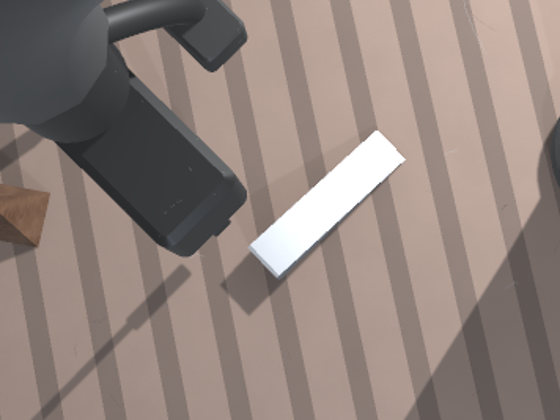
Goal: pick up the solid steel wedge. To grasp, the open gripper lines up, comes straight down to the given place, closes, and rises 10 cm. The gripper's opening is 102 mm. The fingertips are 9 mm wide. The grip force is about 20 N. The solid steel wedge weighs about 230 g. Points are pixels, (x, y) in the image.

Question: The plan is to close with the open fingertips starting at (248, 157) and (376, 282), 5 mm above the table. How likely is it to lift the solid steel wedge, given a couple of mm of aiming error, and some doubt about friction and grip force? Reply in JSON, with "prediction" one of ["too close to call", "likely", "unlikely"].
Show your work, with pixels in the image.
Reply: Way in: clear.
The fingers overlap it by 11 mm from their tips.
Width at the pads: 23 mm
Once gripped, the pads press on it head-on.
Weight: about 230 g
Center of mass: (311, 218), 1 mm horizontally from the middle of where it's gripped
The pads can hold that.
Answer: {"prediction": "likely"}
